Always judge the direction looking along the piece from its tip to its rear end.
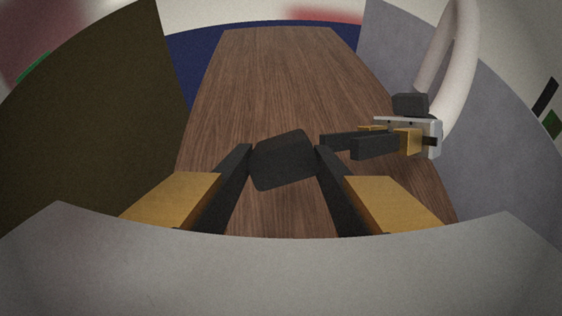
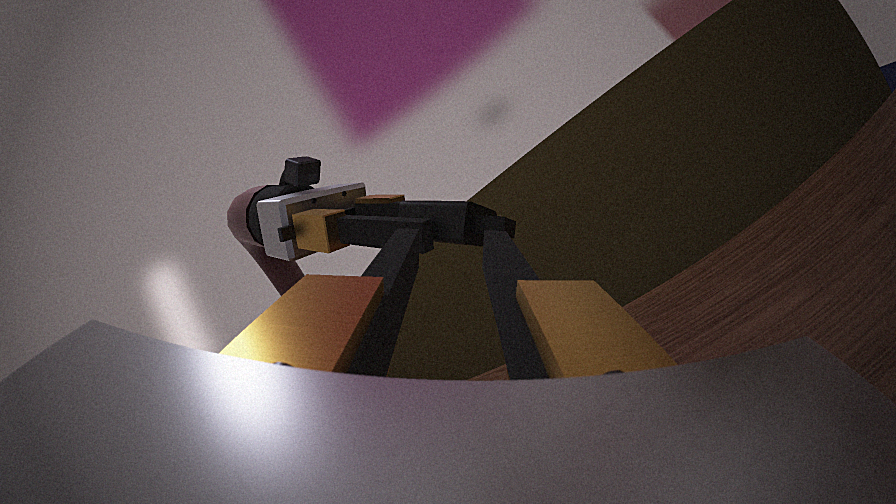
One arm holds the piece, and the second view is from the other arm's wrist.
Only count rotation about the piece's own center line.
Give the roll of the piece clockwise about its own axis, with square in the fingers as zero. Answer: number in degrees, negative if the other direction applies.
+20
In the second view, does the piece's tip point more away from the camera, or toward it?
toward
